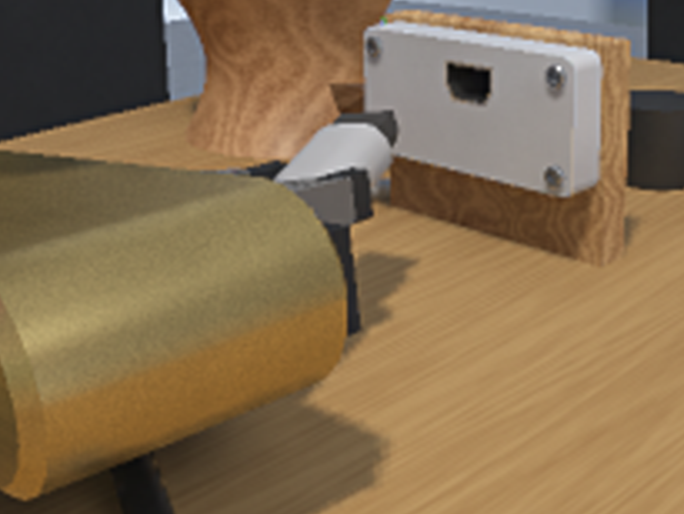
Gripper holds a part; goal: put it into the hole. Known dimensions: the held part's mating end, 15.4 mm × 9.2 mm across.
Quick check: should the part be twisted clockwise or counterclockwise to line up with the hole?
clockwise

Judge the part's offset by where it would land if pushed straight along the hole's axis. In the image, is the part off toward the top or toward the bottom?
Bottom

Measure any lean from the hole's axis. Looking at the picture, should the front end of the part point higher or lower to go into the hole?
lower

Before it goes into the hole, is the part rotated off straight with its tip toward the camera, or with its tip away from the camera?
It's rotated with its tip away from the camera.

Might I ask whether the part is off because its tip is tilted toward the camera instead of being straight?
No
